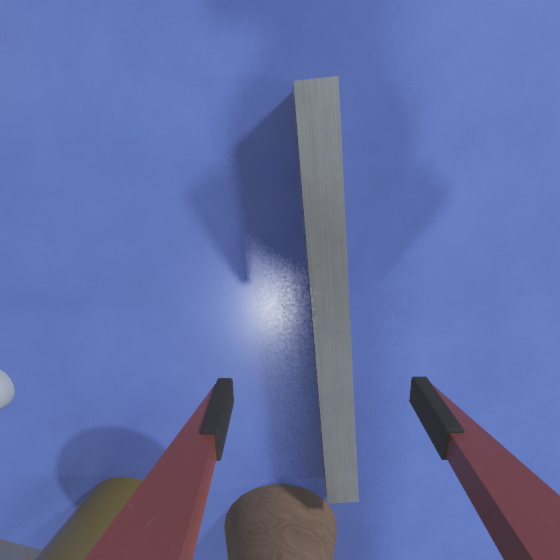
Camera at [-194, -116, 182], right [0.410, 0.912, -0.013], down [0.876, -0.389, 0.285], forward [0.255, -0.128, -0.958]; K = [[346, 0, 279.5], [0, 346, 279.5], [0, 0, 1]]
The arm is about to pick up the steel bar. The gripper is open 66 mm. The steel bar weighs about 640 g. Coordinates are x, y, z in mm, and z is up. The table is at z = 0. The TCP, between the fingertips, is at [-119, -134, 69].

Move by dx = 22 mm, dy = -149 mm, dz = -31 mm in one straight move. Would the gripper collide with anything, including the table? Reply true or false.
false

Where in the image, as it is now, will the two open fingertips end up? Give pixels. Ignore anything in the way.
[10, 486] and [132, 485]

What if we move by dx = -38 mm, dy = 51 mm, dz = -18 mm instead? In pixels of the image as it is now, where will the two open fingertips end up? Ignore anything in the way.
[314, 236] and [490, 233]
